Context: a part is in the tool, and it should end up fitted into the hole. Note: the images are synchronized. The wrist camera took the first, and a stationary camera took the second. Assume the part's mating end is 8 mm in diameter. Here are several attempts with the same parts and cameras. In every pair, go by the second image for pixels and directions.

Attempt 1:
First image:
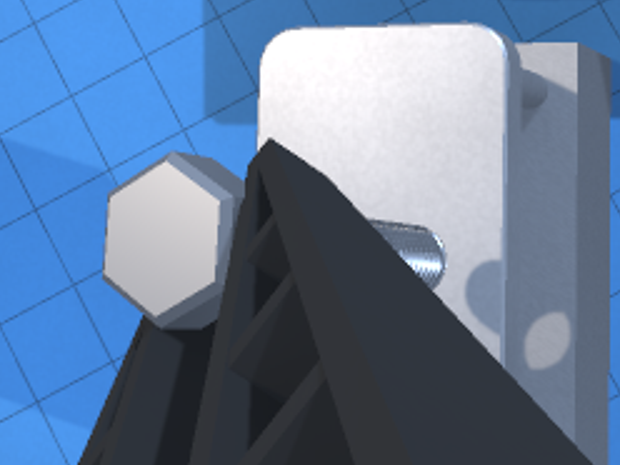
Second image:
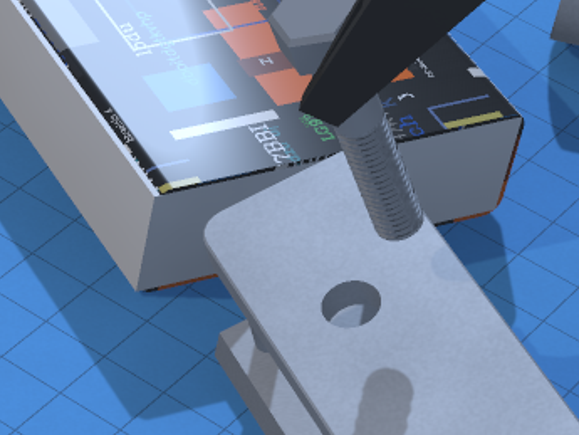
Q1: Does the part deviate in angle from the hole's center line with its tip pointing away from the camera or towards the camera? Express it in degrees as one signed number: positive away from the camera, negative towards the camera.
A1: -1
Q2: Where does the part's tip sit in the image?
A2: (399, 222)
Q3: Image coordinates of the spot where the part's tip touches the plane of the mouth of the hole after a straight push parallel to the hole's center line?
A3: (409, 264)
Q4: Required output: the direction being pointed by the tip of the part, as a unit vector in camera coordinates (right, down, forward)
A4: [0.38, 0.60, 0.71]

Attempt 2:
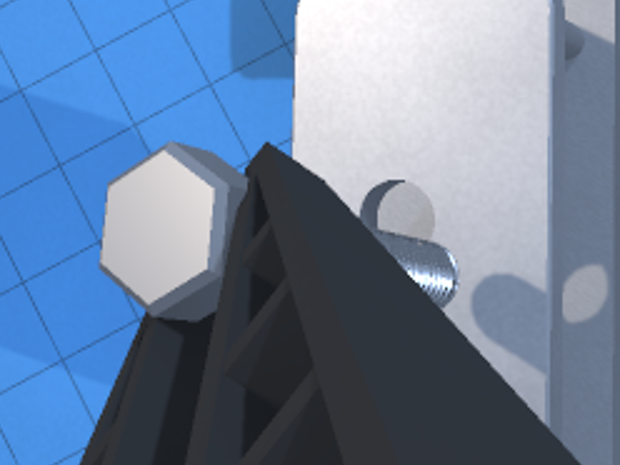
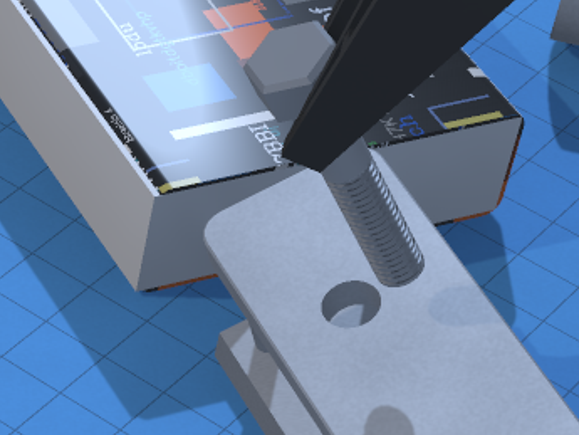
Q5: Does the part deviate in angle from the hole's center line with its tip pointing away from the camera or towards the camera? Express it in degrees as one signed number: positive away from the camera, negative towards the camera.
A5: -4
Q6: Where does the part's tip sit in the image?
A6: (400, 268)
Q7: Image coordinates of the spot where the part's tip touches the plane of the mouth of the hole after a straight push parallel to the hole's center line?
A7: (410, 308)
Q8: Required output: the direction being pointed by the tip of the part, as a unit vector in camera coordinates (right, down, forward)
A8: [0.45, 0.61, 0.65]
